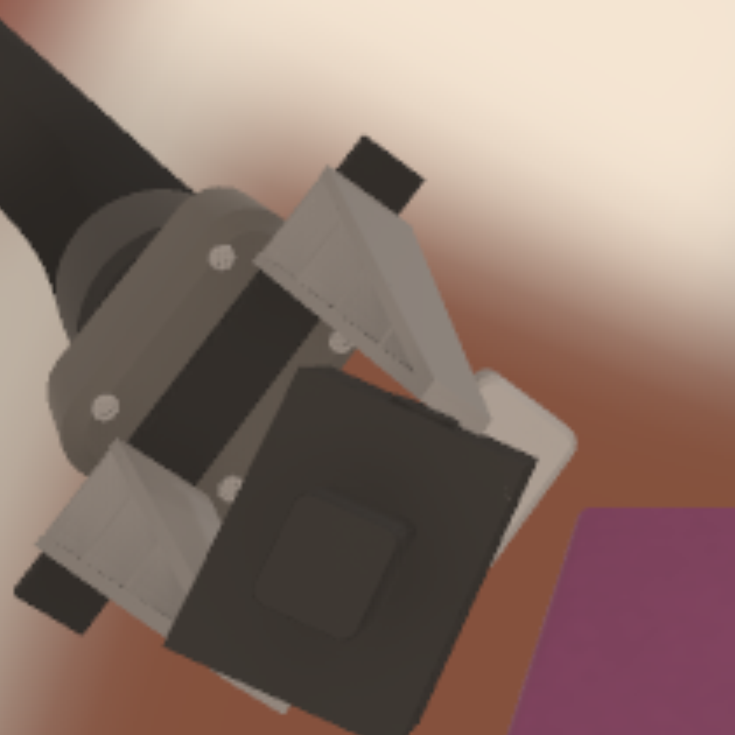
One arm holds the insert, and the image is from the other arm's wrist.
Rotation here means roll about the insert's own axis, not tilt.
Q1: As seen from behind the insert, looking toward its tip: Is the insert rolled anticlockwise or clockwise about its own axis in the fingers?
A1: clockwise
